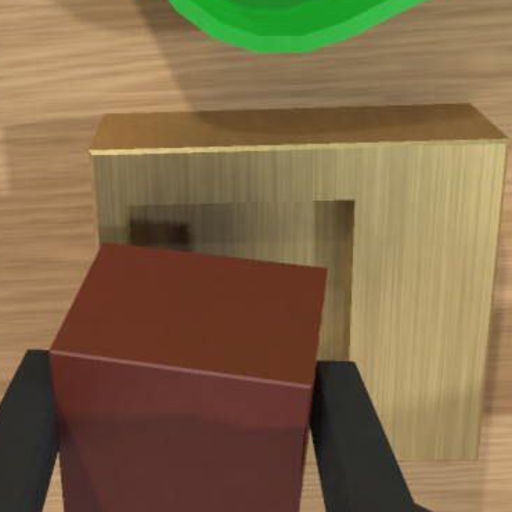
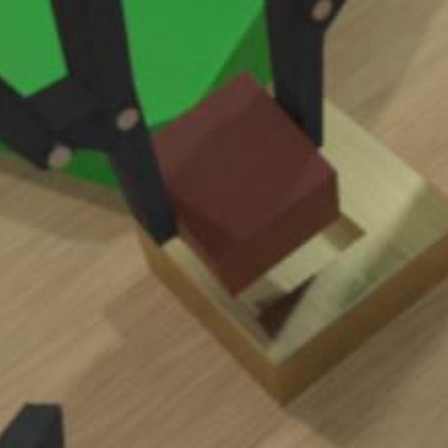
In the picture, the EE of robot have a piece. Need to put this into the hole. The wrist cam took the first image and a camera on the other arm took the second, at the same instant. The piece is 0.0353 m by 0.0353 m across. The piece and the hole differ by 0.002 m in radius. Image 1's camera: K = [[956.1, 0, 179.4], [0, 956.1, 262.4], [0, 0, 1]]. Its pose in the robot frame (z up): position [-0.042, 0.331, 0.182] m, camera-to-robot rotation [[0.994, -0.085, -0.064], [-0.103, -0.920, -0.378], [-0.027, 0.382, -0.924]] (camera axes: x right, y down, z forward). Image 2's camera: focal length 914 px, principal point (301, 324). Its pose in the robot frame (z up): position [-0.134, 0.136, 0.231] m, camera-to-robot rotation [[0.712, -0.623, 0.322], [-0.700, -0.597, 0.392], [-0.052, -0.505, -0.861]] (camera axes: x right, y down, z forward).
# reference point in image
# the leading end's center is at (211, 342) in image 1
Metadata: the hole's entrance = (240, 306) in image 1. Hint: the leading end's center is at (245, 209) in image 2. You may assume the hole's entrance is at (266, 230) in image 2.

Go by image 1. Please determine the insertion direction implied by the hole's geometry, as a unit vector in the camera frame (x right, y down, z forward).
[0.03, -0.38, 0.92]

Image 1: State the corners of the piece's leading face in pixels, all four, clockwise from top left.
(103, 241), (327, 266), (309, 436), (111, 407)

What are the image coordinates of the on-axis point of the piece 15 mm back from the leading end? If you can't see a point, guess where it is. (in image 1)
(194, 402)

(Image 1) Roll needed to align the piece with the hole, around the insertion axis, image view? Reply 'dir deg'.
ccw 3.7

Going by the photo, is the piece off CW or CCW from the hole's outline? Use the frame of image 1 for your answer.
It's off 3.7° CW.

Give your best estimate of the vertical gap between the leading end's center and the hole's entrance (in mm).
14 mm

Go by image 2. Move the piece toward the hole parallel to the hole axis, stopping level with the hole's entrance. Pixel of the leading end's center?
(251, 240)

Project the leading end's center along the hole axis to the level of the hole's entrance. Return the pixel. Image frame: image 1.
(210, 306)

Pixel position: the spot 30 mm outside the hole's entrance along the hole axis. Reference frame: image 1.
(246, 391)

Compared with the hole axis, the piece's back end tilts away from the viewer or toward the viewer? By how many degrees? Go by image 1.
Away, 10.6°

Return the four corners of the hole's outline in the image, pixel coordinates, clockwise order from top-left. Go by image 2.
(167, 227), (275, 152), (367, 233), (256, 316)

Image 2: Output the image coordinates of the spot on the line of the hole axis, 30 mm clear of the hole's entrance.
(256, 158)

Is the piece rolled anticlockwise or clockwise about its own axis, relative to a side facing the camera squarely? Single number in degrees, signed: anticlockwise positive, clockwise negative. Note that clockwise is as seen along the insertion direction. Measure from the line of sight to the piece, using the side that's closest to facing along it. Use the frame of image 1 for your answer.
+11.0

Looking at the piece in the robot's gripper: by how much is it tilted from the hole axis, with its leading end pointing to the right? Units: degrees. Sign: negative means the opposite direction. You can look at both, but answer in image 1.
+10.6

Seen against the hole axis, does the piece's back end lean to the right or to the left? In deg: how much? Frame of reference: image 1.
Left, 10.6°

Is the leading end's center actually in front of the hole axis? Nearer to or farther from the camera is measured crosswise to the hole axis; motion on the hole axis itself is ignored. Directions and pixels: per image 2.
Yes

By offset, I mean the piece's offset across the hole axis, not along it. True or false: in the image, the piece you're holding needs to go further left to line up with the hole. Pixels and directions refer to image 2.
False

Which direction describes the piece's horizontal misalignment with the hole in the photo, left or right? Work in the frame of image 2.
Left
